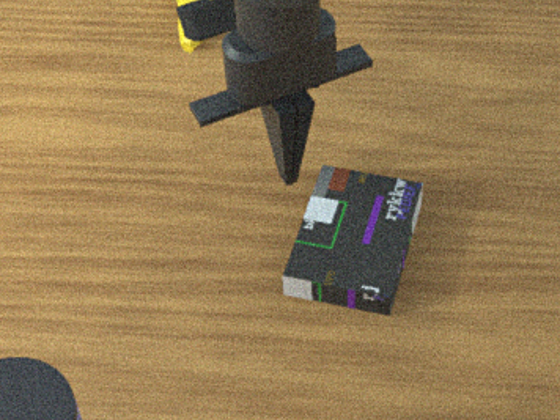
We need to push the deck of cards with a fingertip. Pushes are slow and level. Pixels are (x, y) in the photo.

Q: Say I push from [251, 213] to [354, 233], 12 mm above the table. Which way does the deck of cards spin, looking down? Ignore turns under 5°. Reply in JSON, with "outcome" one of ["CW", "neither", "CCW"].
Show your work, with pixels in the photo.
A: In the photo, it goes mostly right.
The center of mass is at [354, 237].
The push's line passes through the center of mass.
Pushing right, through the center of mass, slides it with almost no turn.
Answer: {"outcome": "neither"}
